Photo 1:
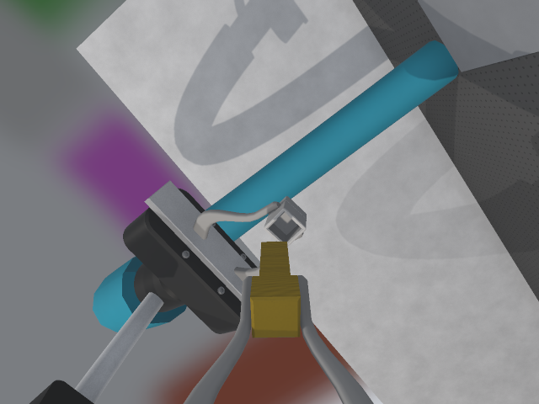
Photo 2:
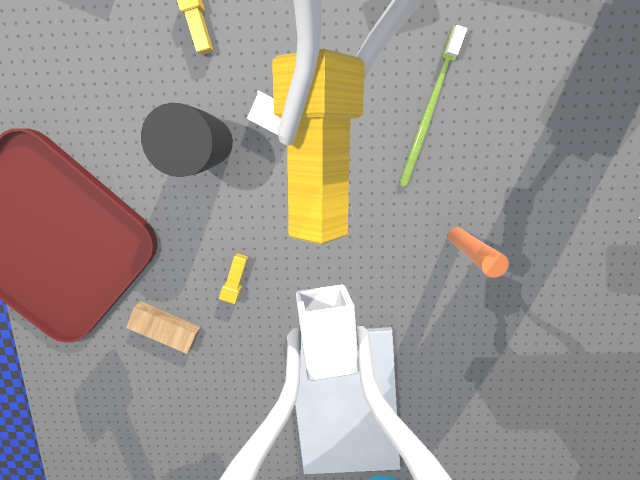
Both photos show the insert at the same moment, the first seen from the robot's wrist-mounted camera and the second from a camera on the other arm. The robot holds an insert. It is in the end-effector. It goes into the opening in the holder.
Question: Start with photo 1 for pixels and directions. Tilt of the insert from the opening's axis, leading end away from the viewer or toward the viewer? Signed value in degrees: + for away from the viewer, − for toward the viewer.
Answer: -1
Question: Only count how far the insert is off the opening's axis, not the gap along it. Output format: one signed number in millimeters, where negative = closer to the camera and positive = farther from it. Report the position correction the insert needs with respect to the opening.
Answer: -4.0
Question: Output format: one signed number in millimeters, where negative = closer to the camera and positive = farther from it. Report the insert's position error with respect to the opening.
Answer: 4.0
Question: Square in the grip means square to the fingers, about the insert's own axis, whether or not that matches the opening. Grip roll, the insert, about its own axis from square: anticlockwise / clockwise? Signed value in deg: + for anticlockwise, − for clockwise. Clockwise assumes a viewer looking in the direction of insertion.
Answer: 0
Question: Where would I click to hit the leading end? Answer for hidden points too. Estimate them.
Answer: (274, 252)
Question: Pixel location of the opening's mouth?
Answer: (284, 228)
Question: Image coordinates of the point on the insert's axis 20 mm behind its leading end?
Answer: (274, 275)
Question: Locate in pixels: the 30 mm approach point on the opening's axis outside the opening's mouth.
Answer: (280, 254)
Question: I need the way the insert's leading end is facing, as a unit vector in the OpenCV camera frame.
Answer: [0.00, -0.33, 0.94]
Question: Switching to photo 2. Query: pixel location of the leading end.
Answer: (318, 237)
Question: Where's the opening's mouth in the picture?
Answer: (323, 298)
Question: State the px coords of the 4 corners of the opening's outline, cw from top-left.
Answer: (301, 292), (339, 286), (347, 304), (305, 310)
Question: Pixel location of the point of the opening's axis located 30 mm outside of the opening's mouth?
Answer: (313, 204)
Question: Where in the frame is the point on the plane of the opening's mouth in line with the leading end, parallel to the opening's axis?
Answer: (325, 305)
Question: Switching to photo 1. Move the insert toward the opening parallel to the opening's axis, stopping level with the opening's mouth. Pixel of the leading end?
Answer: (278, 234)
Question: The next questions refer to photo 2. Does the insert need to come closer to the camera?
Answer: No.
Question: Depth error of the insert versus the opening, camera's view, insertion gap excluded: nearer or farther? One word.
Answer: nearer
